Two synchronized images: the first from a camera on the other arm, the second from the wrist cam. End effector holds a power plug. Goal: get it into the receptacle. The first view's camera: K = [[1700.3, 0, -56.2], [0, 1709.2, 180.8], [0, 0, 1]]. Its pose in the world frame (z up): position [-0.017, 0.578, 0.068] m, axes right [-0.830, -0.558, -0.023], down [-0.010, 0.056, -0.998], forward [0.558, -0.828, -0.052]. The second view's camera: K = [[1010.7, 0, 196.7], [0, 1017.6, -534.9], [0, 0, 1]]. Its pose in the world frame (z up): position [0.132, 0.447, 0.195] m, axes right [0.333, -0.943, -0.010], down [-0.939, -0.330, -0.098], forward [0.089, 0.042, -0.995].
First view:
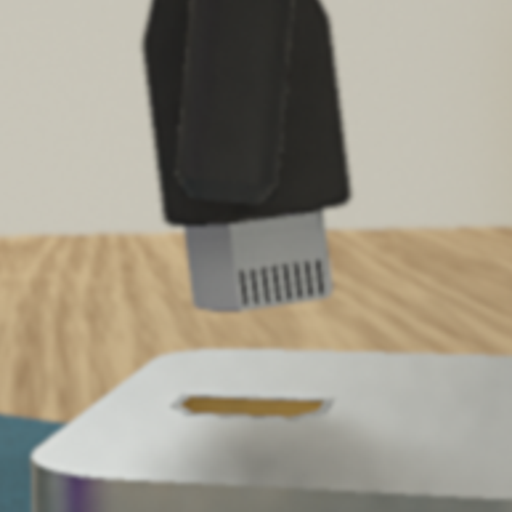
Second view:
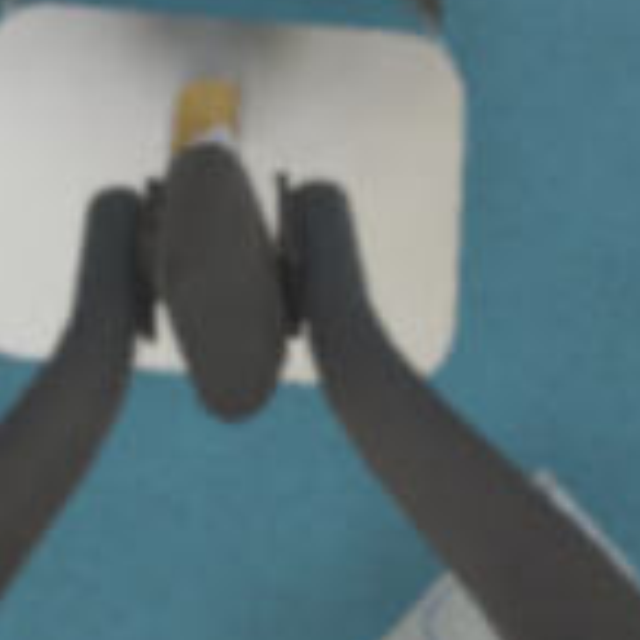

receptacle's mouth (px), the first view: x=249, y=406
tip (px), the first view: x=269, y=302
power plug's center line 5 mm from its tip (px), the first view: x=263, y=253
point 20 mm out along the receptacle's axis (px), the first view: x=246, y=209
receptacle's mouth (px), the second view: x=204, y=129
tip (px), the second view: x=217, y=186
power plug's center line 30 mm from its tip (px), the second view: x=221, y=320
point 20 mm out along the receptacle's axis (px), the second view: x=204, y=215
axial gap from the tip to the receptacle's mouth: 10.4 mm
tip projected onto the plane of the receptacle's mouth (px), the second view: x=216, y=143
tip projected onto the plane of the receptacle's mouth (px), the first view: x=270, y=404

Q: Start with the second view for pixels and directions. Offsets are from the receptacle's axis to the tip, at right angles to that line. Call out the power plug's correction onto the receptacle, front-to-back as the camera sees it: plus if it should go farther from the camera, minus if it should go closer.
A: -2.0 mm

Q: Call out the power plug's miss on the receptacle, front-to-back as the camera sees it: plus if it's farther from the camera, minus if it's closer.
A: +2.0 mm

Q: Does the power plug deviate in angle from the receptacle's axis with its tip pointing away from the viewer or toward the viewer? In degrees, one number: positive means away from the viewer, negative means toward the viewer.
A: 6

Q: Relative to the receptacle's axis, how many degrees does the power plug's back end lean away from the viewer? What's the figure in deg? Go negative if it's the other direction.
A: -6

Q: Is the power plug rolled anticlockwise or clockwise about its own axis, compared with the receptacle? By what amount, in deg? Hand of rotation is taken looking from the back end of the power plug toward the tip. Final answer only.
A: anticlockwise, 28°

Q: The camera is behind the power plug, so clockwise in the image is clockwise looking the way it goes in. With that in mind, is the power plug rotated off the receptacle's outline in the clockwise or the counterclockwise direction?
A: It's rotated off in the counterclockwise direction.

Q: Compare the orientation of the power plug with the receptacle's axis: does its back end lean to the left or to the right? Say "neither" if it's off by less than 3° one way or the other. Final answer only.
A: neither

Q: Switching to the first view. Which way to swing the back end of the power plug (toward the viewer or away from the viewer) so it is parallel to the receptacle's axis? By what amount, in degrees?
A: toward, 1°
